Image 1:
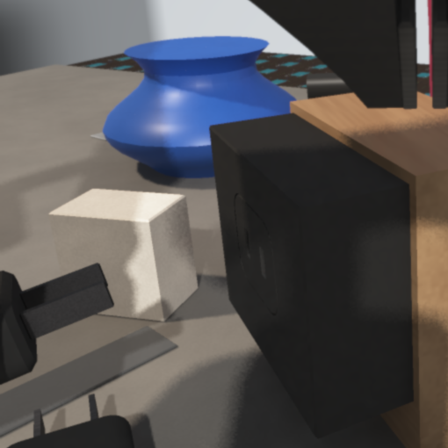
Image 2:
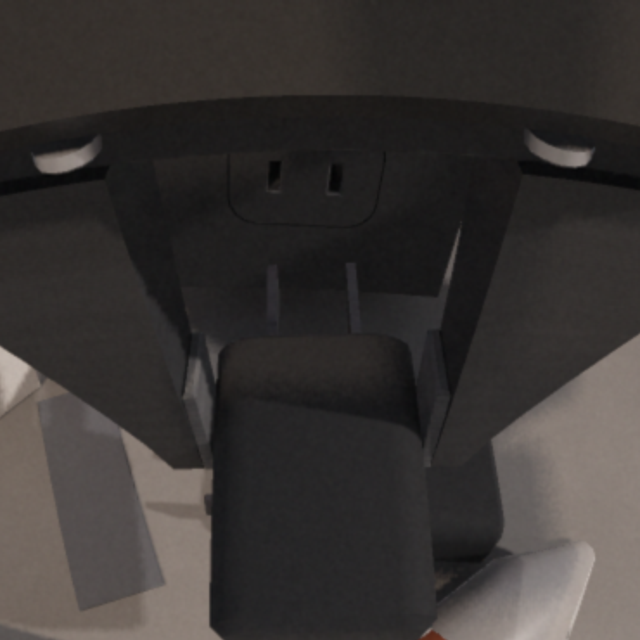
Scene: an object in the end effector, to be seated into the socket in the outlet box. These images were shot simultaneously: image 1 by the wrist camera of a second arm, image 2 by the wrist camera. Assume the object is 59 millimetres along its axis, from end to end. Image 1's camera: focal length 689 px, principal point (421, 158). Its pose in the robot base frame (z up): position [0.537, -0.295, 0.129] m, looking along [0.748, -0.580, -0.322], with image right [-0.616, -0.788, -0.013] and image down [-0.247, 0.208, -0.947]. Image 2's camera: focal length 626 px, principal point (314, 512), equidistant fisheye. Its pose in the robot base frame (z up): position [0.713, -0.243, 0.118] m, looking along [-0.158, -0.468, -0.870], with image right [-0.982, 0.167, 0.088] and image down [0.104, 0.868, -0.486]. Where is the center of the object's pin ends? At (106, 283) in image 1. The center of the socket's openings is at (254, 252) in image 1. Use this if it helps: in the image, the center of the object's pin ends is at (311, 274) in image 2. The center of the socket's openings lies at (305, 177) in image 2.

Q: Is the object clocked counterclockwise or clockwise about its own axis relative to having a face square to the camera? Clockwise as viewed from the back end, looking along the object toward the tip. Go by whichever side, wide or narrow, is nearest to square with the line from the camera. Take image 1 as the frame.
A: Clockwise
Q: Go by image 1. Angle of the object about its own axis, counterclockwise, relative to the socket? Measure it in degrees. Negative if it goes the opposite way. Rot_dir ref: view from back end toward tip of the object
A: 6
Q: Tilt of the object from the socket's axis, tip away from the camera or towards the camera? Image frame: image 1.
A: Towards
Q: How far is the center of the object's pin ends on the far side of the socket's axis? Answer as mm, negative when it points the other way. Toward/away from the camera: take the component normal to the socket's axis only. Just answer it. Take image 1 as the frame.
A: -0.7
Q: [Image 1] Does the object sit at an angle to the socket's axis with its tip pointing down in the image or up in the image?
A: Up
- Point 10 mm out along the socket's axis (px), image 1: (215, 262)
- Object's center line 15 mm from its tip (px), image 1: (36, 310)
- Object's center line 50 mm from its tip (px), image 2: (321, 570)
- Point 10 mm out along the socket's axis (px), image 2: (306, 202)
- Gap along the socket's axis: 34.8 mm
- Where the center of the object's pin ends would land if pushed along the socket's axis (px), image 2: (306, 172)
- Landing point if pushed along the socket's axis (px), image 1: (254, 247)
